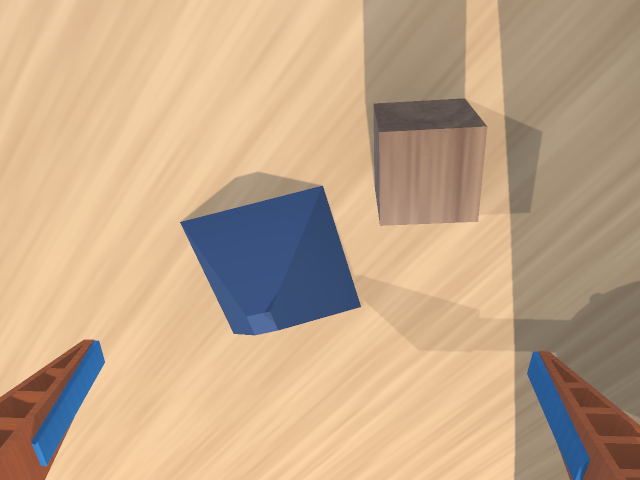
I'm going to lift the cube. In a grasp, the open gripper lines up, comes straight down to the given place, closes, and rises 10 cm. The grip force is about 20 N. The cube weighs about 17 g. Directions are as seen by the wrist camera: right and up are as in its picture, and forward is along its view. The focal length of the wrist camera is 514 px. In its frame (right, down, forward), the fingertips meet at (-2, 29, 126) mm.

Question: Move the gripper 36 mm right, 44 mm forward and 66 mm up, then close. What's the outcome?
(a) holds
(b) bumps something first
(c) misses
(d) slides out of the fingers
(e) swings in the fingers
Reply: a

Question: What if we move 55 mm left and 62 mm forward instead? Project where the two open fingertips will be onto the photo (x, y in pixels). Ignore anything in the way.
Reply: (24, 314) and (308, 321)
